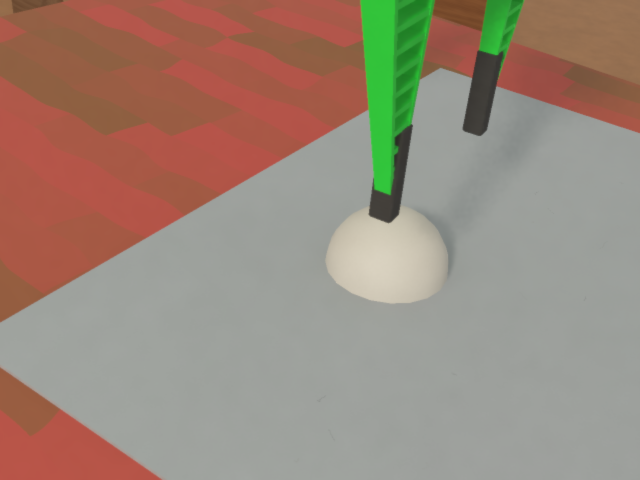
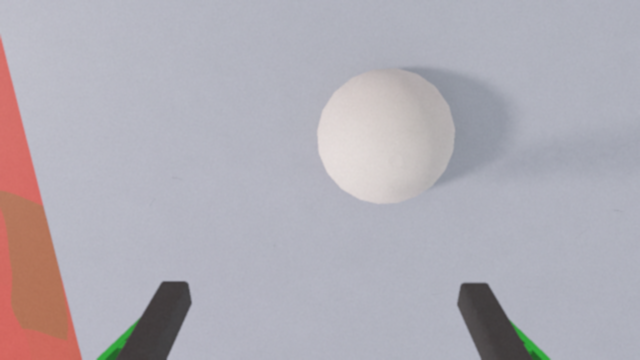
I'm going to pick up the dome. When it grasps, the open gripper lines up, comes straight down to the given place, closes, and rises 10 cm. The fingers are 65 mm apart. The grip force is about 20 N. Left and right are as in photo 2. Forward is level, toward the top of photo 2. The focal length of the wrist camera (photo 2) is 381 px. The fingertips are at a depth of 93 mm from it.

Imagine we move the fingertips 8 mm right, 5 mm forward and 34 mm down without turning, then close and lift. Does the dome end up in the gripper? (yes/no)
no
